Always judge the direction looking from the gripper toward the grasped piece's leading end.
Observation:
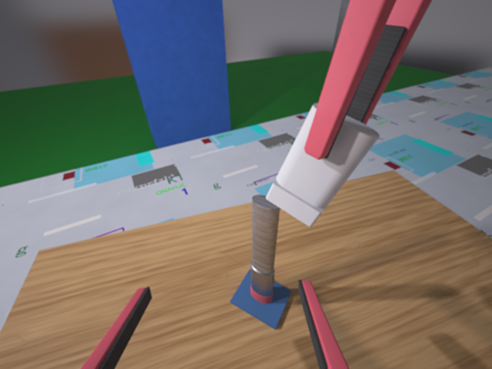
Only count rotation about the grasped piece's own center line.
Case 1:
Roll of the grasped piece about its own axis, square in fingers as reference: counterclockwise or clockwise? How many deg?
19° counterclockwise
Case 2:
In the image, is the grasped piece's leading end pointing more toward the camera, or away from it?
away
